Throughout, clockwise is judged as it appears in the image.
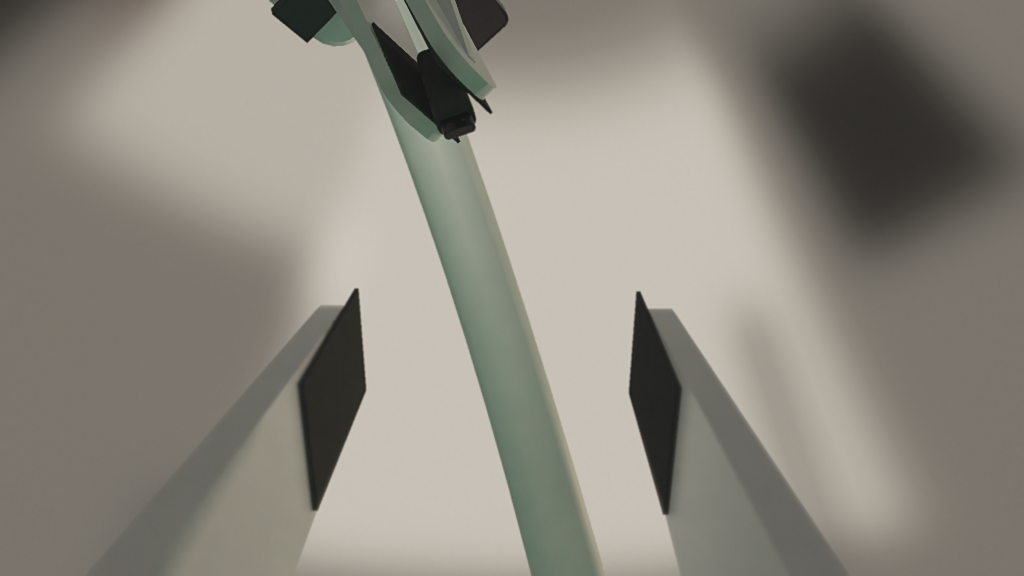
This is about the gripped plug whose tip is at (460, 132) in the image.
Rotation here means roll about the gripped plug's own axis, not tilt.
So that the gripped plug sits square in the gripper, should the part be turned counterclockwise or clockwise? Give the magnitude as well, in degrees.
26° counterclockwise
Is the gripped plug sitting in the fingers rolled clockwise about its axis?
yes
